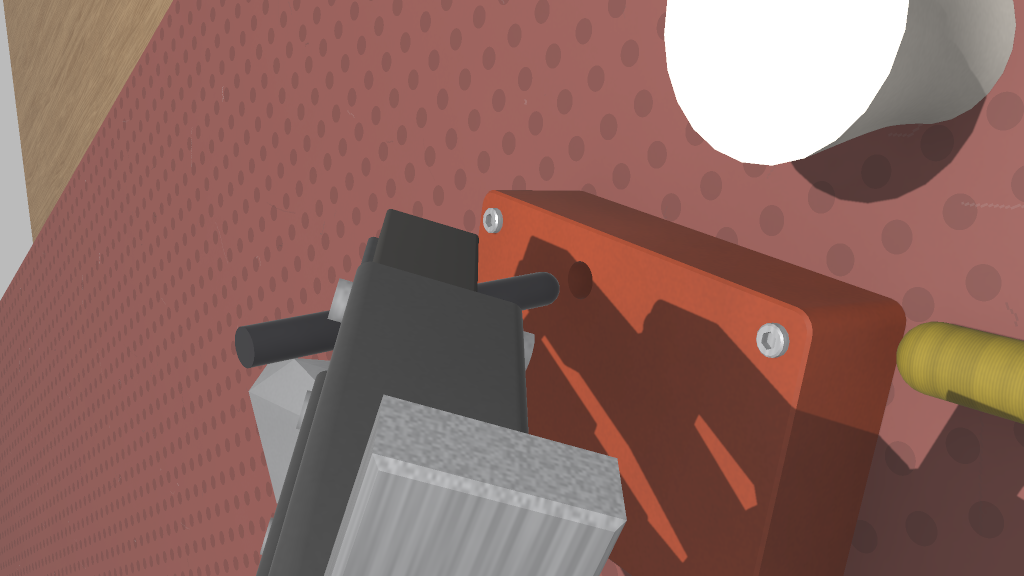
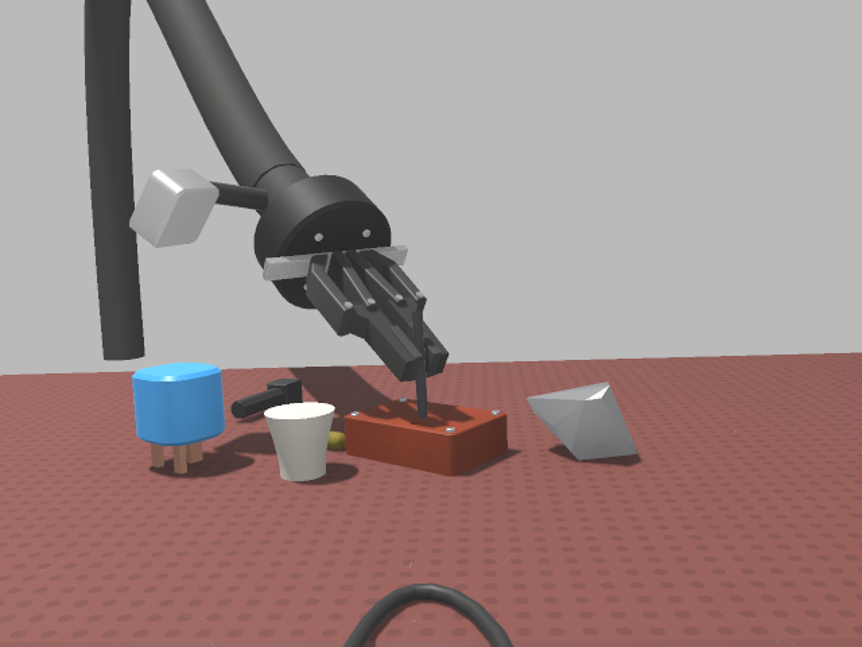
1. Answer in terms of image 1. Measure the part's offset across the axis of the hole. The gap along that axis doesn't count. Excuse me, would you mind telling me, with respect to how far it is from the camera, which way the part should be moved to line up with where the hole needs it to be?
Nearer the camera
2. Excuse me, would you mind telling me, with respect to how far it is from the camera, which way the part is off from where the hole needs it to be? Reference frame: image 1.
Too far from the camera
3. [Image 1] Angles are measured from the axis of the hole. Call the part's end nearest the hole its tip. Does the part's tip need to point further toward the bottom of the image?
Yes
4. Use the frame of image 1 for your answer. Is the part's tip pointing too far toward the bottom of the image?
No
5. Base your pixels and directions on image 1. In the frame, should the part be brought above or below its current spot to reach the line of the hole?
Above
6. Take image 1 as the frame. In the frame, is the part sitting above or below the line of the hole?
Below
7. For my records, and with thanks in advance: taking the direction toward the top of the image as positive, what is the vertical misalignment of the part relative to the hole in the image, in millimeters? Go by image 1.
-1 mm
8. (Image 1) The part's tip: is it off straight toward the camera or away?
Away, by 3°.
